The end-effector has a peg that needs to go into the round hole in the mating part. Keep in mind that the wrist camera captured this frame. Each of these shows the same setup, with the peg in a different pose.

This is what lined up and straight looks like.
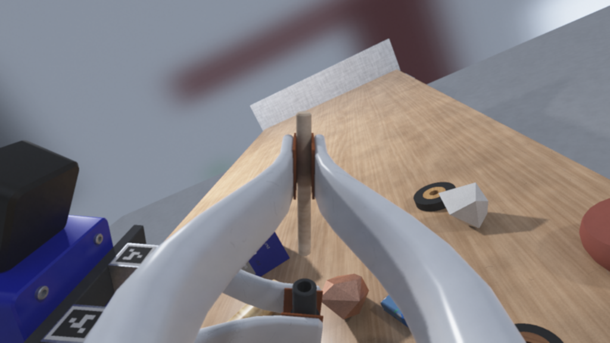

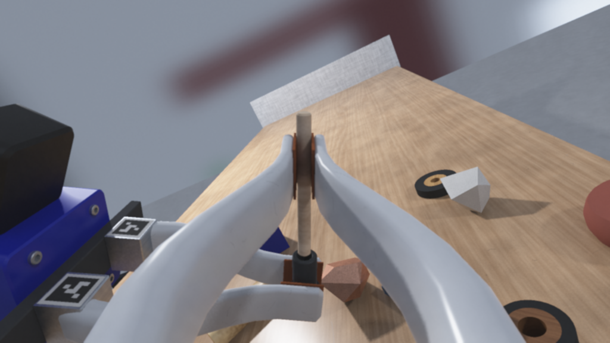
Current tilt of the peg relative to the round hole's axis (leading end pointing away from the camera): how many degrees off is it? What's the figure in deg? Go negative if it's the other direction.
0

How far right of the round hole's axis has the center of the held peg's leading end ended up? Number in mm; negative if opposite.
-0.1
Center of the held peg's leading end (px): (304, 253)
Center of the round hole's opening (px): (304, 255)
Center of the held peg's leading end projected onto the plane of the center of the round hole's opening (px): (304, 259)

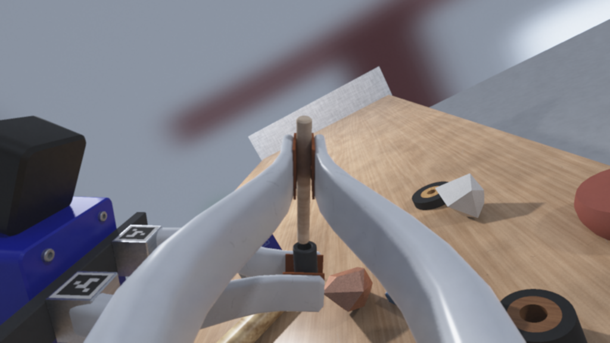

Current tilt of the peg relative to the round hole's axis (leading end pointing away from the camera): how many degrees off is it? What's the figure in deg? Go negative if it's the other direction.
18

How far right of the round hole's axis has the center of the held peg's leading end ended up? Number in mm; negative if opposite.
-0.5
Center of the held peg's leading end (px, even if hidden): (303, 240)
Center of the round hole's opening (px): (304, 246)
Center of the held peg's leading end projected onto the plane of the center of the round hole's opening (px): (303, 247)

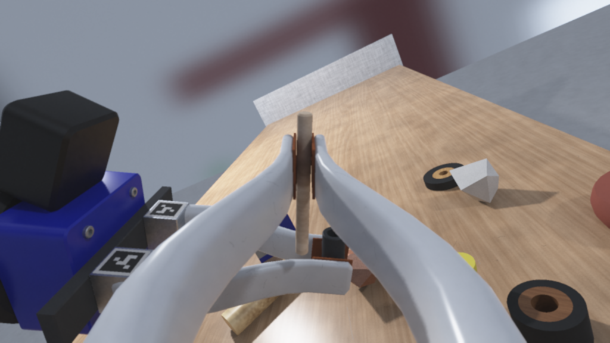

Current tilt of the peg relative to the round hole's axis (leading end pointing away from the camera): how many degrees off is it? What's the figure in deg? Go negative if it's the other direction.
1

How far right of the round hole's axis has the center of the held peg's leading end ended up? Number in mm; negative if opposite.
-13.5
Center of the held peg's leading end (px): (301, 252)
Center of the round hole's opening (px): (334, 232)
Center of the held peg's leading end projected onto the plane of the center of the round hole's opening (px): (301, 252)

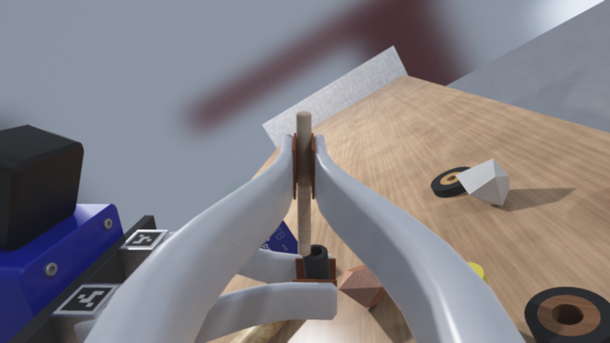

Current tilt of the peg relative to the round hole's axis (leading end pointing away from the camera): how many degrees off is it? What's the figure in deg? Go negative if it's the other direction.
4

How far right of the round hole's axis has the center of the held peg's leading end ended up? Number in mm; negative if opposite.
-4.3
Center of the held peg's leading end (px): (304, 253)
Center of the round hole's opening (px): (314, 250)
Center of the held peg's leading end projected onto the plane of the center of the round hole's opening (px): (304, 253)

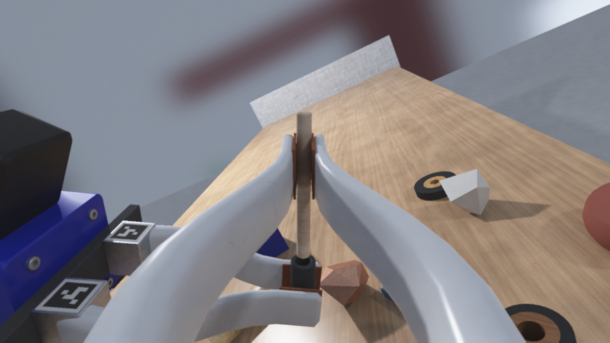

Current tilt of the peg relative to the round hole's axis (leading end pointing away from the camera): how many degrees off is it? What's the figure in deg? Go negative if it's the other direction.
-3

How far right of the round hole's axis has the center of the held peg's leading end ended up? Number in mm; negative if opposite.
0.1
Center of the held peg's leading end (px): (303, 255)
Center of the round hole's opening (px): (303, 260)
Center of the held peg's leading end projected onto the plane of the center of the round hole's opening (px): (303, 266)

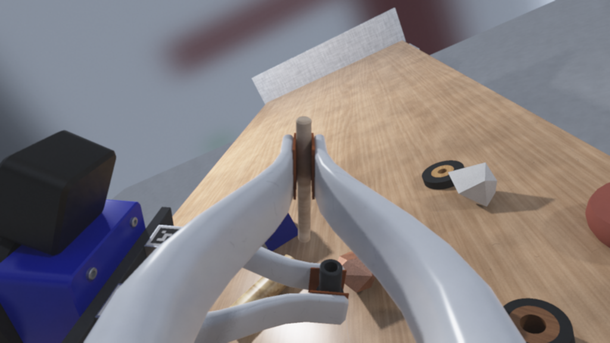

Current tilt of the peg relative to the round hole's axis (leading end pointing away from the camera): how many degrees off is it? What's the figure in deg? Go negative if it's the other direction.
8

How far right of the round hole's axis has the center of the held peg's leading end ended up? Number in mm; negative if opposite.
-12.0
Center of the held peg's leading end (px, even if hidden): (304, 238)
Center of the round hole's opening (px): (331, 266)
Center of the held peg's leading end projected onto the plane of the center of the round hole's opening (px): (304, 267)

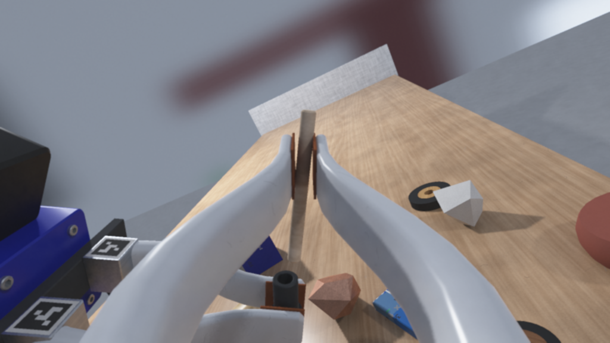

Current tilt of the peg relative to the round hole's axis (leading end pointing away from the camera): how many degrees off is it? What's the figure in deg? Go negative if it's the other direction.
-7

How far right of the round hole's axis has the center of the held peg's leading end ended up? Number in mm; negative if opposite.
3.6
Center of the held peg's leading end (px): (293, 260)
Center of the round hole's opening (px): (285, 278)
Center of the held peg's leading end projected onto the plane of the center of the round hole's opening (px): (294, 282)
